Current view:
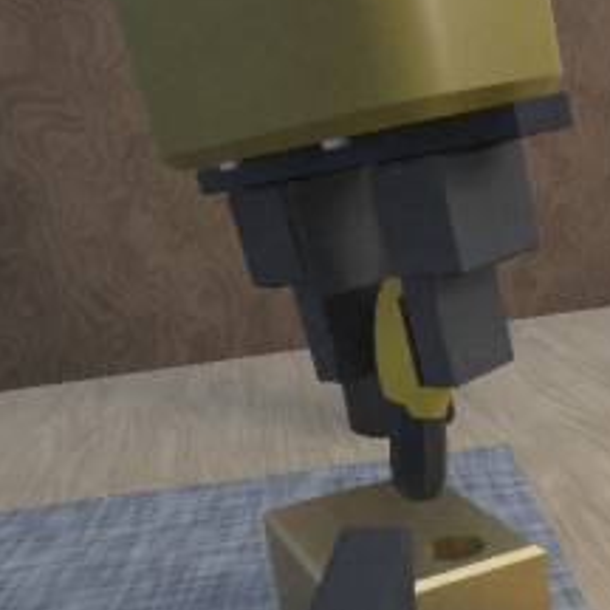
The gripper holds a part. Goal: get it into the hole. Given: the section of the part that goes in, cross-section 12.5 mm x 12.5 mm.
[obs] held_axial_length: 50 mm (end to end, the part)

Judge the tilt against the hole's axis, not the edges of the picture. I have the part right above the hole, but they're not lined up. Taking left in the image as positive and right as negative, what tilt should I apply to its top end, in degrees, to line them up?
5°
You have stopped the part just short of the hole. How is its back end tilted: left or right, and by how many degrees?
Right, 5°
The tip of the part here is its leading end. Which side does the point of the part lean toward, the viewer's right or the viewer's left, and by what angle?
The viewer's left, 5°
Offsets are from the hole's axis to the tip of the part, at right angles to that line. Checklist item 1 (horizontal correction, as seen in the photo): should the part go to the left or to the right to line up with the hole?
Right
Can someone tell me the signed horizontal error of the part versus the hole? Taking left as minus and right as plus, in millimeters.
-7 mm
